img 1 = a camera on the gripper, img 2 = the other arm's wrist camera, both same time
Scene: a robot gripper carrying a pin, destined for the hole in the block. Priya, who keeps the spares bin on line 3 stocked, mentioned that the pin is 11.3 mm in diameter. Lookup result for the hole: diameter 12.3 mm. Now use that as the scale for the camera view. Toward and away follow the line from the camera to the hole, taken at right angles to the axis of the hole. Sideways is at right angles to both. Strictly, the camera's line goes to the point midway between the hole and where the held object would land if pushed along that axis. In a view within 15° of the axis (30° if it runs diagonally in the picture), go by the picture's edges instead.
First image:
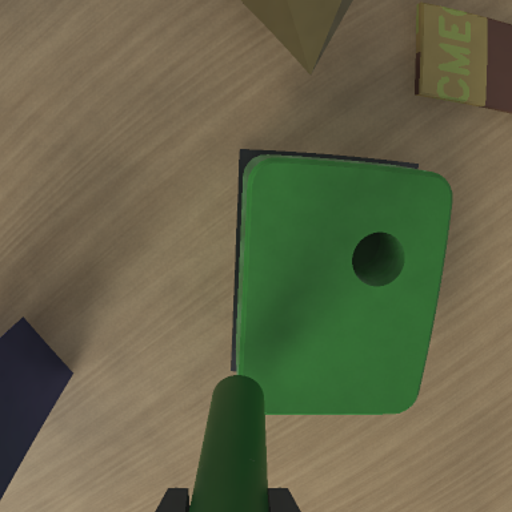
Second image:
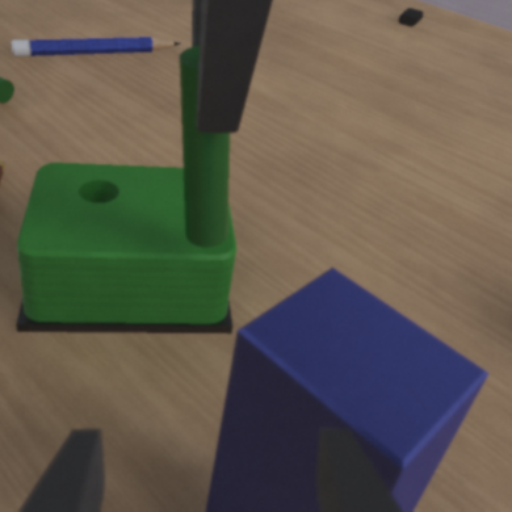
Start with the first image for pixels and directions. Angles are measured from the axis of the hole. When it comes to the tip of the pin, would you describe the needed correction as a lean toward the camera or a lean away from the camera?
Toward
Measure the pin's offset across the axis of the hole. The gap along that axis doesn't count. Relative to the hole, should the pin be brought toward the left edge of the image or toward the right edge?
It should be brought toward the right edge.
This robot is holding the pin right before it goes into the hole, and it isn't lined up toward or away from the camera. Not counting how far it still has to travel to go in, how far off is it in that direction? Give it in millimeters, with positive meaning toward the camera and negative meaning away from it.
-13.4 mm
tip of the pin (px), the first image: [238, 399]
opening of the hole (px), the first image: [378, 259]
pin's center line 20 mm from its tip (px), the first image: [234, 445]
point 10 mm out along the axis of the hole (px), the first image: [393, 271]
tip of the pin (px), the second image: [206, 232]
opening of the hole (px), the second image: [99, 191]
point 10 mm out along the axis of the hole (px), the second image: [98, 163]
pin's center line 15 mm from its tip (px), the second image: [206, 188]
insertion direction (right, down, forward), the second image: [-0.10, 0.81, 0.58]
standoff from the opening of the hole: 8.6 mm
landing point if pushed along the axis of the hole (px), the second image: [203, 257]
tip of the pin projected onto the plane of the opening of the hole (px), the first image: [237, 380]
